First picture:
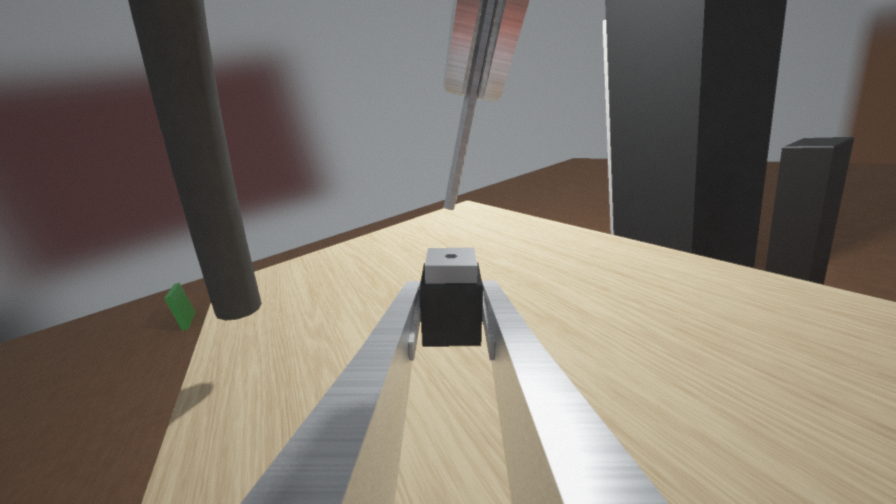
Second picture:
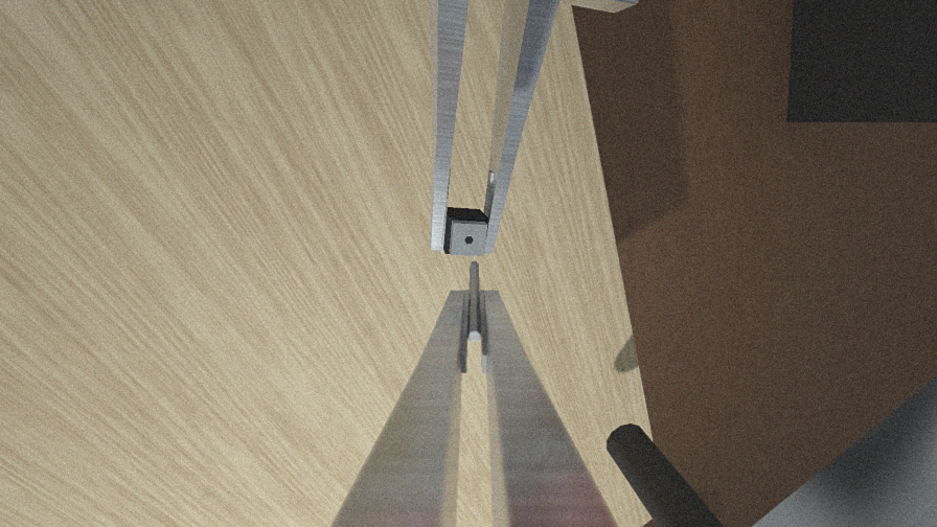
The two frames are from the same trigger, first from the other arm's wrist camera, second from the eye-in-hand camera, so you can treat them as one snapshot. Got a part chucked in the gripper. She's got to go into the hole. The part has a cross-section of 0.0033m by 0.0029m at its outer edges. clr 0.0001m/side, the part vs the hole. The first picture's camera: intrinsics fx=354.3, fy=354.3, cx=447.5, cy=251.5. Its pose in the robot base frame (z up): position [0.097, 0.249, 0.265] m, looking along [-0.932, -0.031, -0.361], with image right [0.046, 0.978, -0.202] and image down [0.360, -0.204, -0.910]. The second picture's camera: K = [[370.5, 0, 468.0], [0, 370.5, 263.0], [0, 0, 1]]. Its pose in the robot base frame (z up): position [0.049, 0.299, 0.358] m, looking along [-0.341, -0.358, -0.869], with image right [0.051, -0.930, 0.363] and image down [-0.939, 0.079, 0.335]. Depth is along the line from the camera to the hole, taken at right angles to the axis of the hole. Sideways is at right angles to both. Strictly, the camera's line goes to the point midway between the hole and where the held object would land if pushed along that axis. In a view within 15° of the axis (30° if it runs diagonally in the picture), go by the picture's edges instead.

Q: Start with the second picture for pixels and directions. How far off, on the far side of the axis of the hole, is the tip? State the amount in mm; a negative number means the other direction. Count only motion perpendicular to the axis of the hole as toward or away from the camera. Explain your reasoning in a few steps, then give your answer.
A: The second picture: tip at (474, 264), hole at (469, 240)
The first picture: tip at (449, 208), hole at (451, 256)
Let g be the gap along the axis, d the offset away from the second picture's camera, and s the offset to the right in the second picture
s ≈ -3.1 mm
In the second picture it looks 8.7 mm out along the axis: 0.34 g + 0.94 d + 0.03 s = 8.7
In the first picture it looks 13.0 mm out along the axis: 0.93 g + 0.31 d - 0.21 s = 13.0
Solving: g = 11.6 mm, d = 5.2 mm
Final answer: 5.2
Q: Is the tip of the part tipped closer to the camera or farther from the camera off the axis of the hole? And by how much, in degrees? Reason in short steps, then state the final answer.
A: Tip at (474, 264)
50 mm back along its center line: (474, 330)
If it were straight, that would be at (513, 334)
The difference has a component of 21.4 px closer to the camera
At about 3.48 px/mm, that's 21.4 / 3.48 = 6.1 mm
Its rear end leans asin(6.1 / 50) = 7° that way, so its tip points farther from the camera
Final answer: Farther, 7°
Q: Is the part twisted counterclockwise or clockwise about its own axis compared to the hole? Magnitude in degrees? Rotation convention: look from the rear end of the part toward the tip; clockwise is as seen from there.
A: Can't tell exactly from this view: somewhere between 5° counterclockwise and 35° counterclockwise. I'd look again from closer, or from another side.
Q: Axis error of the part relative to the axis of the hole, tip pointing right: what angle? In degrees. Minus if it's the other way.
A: 9
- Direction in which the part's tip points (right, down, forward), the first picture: [-0.18, 0.91, 0.37]
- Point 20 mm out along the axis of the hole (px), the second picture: (479, 256)
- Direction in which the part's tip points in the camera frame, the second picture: [0.01, -0.32, 0.95]
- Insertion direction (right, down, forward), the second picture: [-0.18, -0.34, 0.92]
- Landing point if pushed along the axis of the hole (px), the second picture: (468, 254)
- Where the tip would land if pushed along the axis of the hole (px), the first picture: (449, 248)
